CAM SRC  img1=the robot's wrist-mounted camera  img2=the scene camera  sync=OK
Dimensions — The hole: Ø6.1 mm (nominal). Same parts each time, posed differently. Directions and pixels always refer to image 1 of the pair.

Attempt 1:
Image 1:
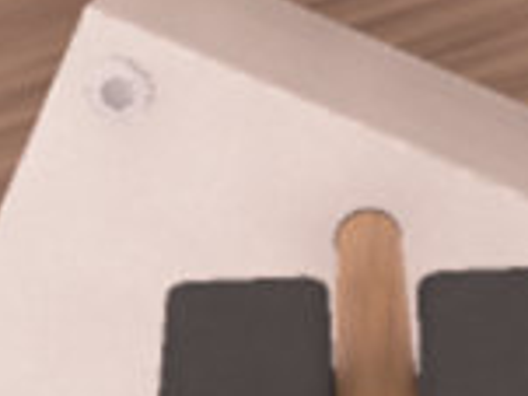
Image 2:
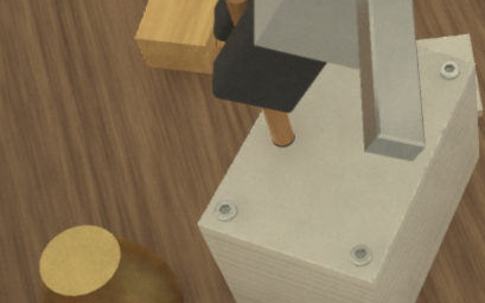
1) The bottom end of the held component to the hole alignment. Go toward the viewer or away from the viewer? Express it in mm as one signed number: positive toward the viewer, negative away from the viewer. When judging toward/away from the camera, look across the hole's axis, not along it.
0.0
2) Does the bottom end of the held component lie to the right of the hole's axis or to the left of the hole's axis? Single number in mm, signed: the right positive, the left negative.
0.0
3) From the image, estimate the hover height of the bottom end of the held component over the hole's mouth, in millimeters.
0.6

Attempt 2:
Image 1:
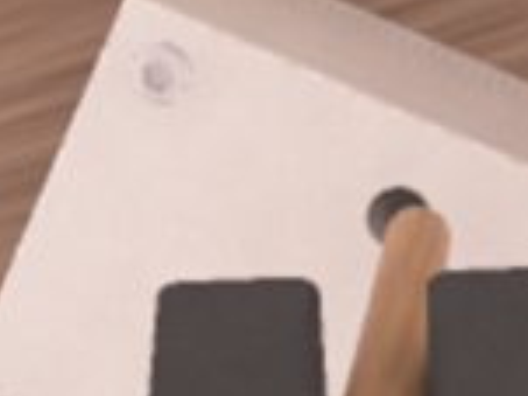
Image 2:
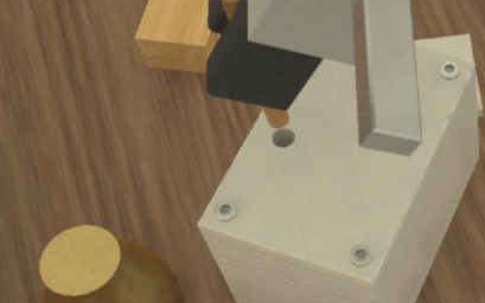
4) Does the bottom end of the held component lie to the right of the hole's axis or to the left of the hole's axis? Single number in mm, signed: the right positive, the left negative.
1.6
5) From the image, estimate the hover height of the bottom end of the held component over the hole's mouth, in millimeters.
6.9

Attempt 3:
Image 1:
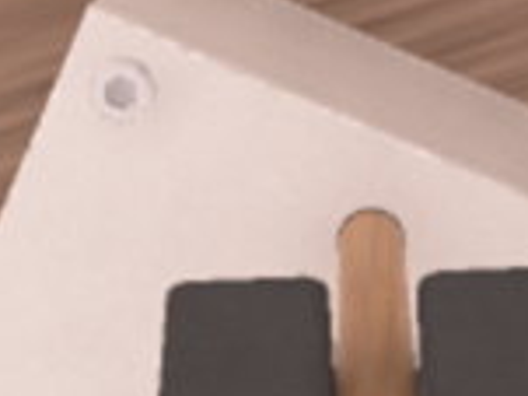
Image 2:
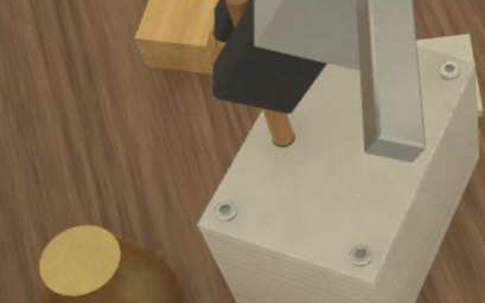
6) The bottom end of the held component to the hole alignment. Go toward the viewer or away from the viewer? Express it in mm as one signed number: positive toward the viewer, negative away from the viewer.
0.0
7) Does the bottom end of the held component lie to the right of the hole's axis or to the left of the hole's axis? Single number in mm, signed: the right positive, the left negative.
0.0
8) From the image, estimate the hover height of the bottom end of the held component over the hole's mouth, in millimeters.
0.5
